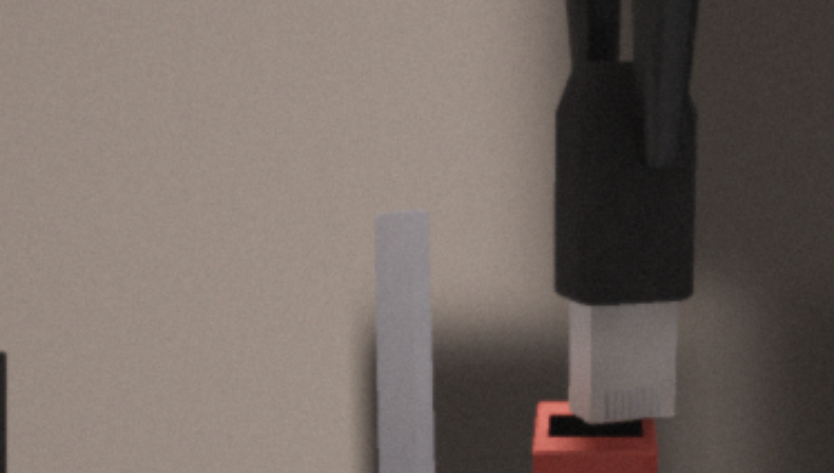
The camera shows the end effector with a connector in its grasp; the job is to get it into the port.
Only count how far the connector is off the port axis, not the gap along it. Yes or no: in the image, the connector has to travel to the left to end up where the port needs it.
Yes

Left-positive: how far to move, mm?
3 mm

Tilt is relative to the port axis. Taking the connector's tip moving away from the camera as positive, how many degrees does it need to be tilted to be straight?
10°

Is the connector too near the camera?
No
